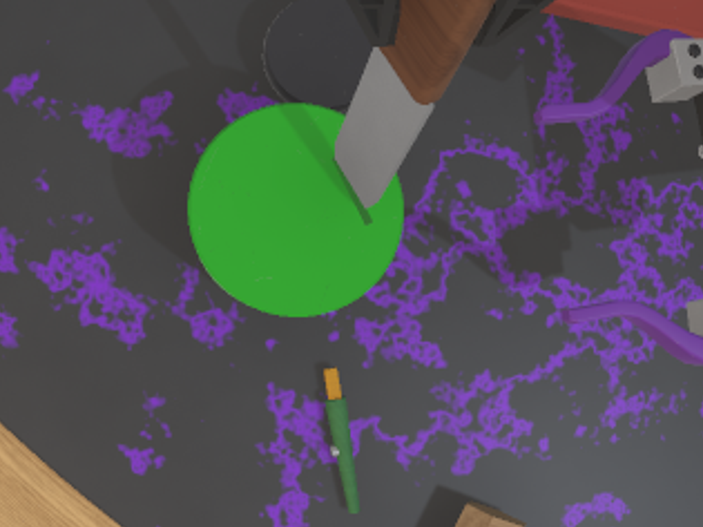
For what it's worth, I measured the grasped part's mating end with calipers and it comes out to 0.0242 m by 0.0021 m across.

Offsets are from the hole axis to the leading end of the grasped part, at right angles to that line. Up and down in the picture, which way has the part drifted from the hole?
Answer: Up

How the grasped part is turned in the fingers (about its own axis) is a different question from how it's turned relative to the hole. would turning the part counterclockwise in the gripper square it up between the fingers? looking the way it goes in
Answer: no

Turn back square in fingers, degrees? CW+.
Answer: +30°

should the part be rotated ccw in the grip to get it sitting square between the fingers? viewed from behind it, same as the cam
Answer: no

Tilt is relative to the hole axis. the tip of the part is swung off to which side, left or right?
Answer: left

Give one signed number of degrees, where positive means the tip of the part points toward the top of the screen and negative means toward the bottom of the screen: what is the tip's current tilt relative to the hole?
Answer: -17

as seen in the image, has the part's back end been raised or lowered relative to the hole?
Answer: it's been raised.

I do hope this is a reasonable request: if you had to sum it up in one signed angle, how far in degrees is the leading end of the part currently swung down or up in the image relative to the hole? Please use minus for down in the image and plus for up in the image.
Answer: -17°
